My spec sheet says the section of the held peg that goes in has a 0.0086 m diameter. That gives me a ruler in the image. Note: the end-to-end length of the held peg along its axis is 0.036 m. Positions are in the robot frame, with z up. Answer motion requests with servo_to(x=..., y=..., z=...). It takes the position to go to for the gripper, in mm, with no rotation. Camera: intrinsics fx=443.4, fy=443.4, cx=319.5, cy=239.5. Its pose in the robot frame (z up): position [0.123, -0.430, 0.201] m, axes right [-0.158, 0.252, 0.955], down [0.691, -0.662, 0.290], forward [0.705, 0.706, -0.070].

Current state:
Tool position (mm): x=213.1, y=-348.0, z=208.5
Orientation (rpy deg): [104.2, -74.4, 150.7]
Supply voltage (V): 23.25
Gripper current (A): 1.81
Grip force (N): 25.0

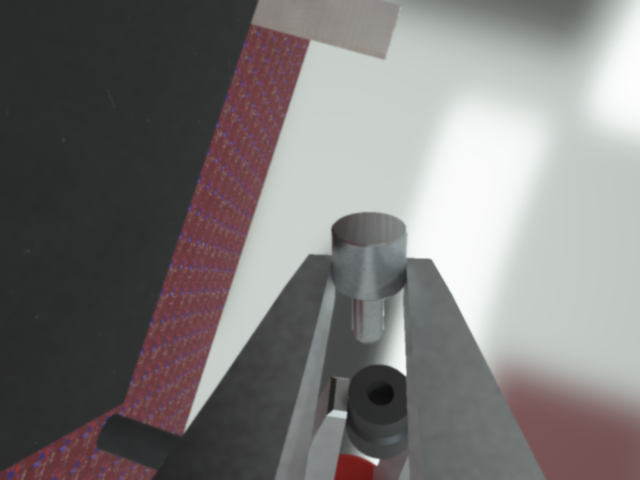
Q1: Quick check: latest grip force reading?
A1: 25.0 N
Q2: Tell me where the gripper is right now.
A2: x=213.1, y=-348.0, z=208.5
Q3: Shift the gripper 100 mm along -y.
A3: servo_to(x=213.1, y=-448.0, z=208.5)
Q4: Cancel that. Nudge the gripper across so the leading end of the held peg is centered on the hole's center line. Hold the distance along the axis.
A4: servo_to(x=212.1, y=-347.4, z=212.5)
